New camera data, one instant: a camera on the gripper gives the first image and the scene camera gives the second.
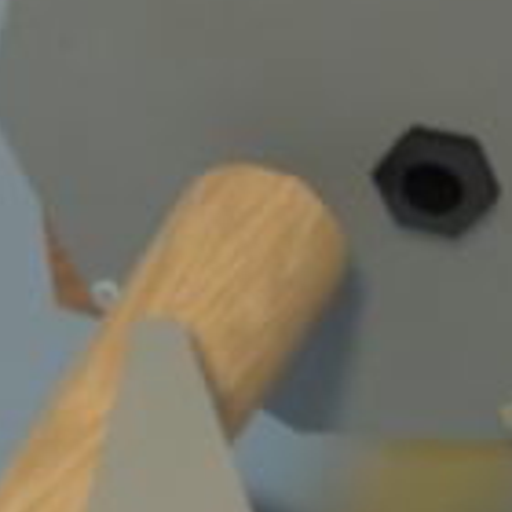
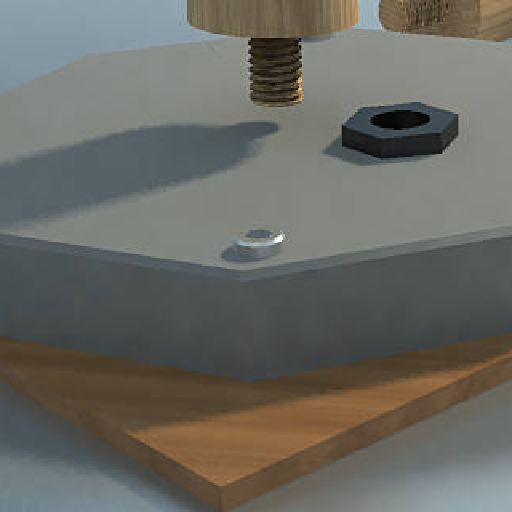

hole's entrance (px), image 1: (431, 189)
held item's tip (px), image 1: (289, 197)
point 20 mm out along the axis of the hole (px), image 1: (386, 282)
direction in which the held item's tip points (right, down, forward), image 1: [0.44, -0.58, 0.68]
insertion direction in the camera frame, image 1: [0.44, -0.62, 0.65]
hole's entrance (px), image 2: (400, 119)
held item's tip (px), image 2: (276, 100)
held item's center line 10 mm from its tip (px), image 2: (274, 32)
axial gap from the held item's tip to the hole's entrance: 0.3 mm
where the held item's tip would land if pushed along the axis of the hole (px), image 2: (276, 102)
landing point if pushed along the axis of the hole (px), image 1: (290, 195)

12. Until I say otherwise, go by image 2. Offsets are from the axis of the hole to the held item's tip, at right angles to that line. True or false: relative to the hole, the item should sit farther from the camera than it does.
False

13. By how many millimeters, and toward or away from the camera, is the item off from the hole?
11.0 mm away from the camera.

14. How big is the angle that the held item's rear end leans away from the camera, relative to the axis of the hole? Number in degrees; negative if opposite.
2

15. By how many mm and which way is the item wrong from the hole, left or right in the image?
17.5 mm left

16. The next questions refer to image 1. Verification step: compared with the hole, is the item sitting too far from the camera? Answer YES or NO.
YES

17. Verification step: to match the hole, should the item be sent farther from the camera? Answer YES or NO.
NO

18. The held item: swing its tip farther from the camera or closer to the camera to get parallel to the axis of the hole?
closer

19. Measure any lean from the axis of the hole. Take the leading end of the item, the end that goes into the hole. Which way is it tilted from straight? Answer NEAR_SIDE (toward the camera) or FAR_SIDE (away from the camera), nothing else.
FAR_SIDE
